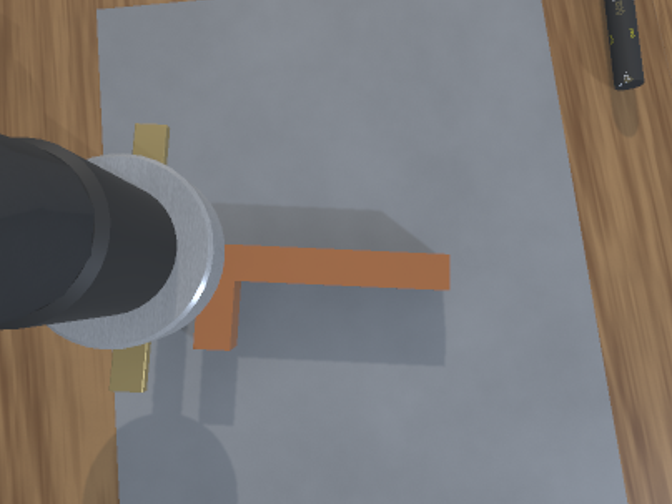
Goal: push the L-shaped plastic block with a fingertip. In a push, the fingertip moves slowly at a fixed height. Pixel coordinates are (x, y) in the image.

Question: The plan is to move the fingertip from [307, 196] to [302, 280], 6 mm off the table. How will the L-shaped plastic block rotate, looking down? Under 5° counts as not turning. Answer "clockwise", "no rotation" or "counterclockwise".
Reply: no rotation
